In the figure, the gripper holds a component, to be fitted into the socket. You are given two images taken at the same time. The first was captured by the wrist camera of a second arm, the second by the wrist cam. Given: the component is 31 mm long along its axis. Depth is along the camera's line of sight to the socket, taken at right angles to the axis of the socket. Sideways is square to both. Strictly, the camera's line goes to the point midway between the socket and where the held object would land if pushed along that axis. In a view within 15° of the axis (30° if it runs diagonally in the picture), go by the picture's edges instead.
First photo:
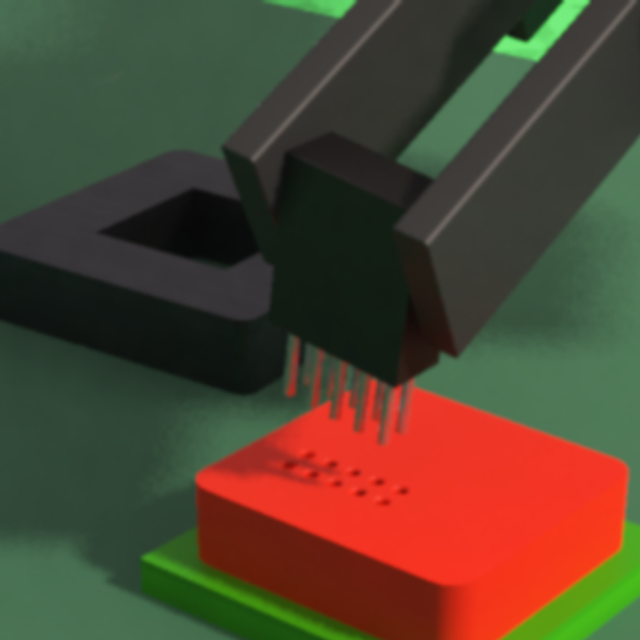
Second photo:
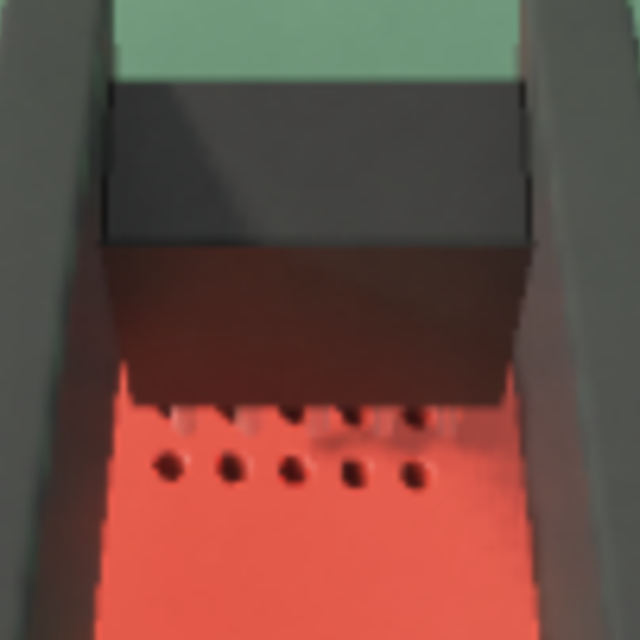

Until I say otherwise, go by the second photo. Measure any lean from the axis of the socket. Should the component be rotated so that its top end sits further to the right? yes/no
yes

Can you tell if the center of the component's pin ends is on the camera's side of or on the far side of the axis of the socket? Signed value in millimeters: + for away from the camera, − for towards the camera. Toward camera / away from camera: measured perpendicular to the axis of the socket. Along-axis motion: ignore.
0.1
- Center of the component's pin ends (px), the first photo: (344, 411)
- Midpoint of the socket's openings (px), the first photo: (344, 477)
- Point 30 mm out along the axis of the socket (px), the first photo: (347, 239)
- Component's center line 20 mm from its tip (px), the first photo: (363, 260)
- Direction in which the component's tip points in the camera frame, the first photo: [-0.15, 0.80, 0.58]
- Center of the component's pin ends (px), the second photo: (316, 392)
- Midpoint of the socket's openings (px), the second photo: (295, 438)
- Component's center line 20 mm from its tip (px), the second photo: (316, 253)
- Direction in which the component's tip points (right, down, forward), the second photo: [0.00, 0.53, 0.85]
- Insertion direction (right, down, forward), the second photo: [-0.14, 0.50, 0.85]
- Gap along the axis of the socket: 8.7 mm
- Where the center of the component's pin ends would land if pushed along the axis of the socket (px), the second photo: (295, 437)
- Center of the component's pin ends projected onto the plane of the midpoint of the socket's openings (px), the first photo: (343, 477)
